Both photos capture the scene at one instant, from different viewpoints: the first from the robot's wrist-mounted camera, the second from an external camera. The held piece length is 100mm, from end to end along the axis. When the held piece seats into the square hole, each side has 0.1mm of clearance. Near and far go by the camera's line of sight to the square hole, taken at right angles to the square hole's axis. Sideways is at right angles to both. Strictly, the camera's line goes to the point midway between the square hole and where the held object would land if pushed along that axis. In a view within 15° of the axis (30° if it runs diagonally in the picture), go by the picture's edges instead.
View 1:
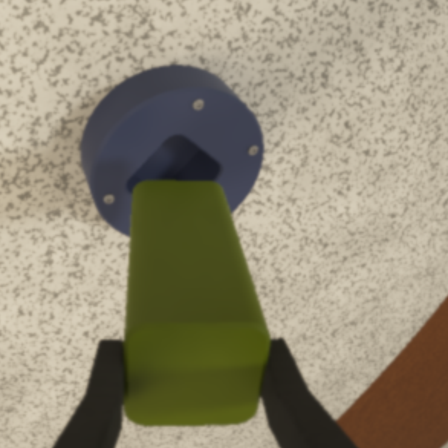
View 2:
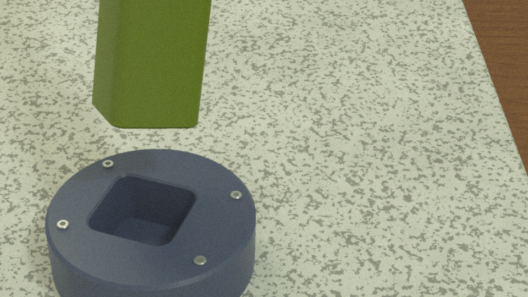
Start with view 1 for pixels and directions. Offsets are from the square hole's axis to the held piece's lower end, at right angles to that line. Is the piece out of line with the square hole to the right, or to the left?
left

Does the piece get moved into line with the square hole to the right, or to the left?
right

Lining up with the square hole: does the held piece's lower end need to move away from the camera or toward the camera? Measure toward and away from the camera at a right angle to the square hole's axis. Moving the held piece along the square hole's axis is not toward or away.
Away

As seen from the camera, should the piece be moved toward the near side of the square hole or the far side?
far

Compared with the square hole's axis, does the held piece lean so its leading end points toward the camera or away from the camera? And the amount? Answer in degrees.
Away, 20 deg

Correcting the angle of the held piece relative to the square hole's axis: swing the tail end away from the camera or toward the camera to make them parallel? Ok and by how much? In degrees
Away, 20 deg

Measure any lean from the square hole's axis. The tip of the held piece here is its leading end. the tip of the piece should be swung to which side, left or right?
left

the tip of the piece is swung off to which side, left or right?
right
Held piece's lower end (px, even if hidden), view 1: (177,221)
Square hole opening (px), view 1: (175,178)
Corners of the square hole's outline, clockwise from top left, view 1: (176,131), (226,169), (174,221), (121,188)
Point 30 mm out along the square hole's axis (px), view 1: (196,215)
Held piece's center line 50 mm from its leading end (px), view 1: (184,283)
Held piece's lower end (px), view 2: (143,115)
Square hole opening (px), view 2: (143,207)
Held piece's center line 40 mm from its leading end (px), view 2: (152,23)
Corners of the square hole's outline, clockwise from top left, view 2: (121,171), (200,190), (166,247), (82,225)
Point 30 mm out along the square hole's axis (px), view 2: (139,154)
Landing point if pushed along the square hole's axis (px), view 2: (148,186)
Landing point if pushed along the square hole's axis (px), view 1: (151,170)
